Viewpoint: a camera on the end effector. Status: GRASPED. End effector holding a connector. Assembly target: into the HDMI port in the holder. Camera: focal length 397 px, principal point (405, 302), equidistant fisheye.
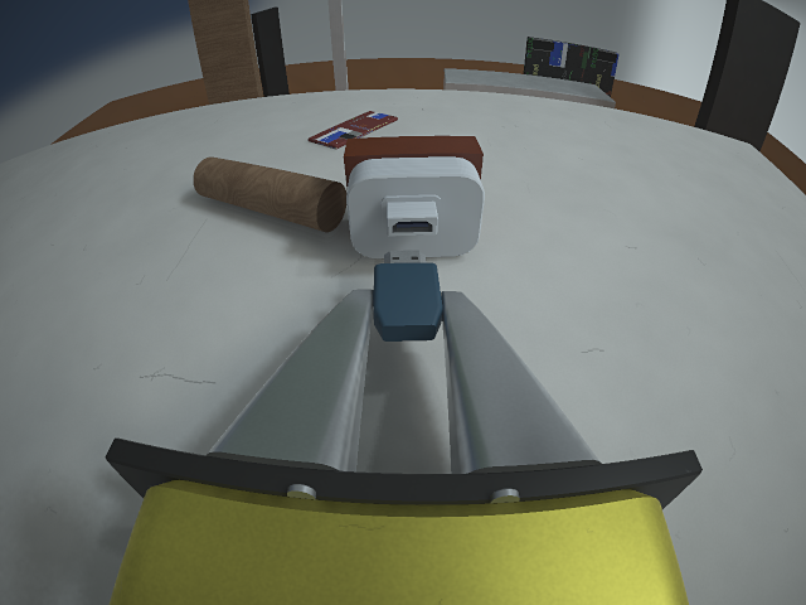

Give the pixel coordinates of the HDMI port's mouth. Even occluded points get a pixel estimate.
(412, 226)

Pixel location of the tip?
(404, 255)

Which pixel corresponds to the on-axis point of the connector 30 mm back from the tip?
(408, 322)

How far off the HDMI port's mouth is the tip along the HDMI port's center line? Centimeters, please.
1.0 cm

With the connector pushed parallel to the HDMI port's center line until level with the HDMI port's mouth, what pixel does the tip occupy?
(403, 236)

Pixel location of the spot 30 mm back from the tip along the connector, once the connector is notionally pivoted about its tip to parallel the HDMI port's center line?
(408, 322)

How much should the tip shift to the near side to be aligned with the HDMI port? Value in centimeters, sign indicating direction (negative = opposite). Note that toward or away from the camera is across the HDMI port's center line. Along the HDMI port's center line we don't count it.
0.4

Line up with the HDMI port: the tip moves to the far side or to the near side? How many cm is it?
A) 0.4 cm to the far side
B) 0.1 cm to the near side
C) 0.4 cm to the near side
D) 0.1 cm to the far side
C

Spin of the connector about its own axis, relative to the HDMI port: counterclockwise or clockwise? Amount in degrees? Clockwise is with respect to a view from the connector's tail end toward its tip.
Clockwise, 1°
